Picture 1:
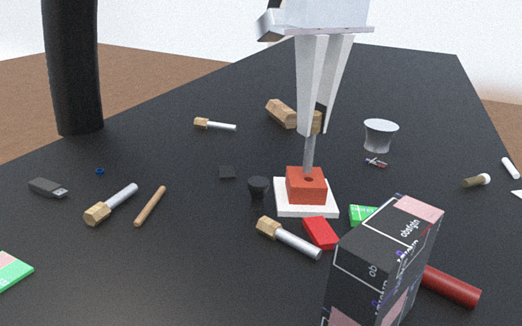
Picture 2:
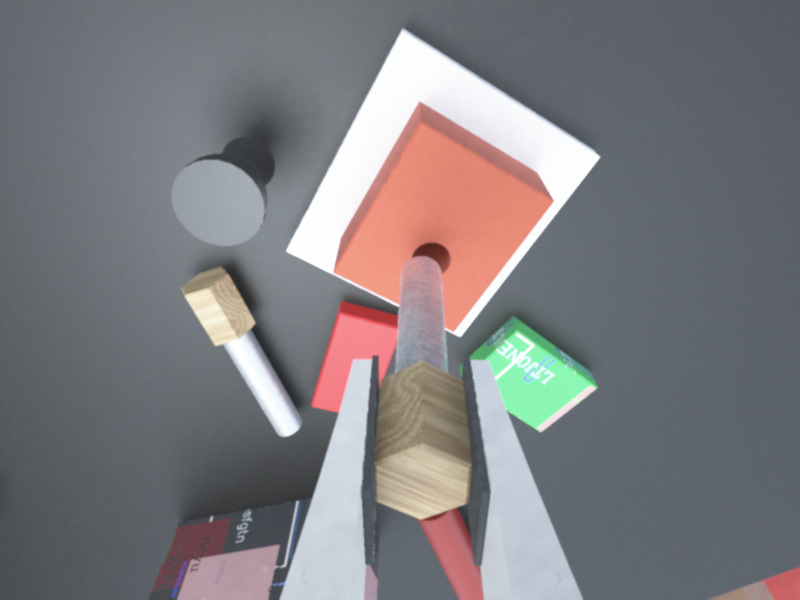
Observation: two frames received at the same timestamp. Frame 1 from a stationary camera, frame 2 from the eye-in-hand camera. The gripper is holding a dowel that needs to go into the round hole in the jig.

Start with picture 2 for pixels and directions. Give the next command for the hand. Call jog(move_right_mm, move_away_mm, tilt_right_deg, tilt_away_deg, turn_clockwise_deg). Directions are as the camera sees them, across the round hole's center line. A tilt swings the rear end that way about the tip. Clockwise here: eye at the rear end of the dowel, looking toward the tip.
jog(3.0, 1.5, 1, 0, 0)
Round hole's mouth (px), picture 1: (308,179)
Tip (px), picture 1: (306,171)
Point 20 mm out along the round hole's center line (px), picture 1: (310,164)
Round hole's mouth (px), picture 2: (431,260)
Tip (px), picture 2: (421,274)
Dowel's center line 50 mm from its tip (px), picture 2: (421,398)
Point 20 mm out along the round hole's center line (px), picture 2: (434,296)
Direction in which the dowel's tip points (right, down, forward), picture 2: [0.03, -0.52, 0.85]
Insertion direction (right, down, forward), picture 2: [0.01, -0.52, 0.85]
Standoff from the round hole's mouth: 11 mm
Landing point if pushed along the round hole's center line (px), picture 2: (420,256)
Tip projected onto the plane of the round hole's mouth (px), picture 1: (305,179)
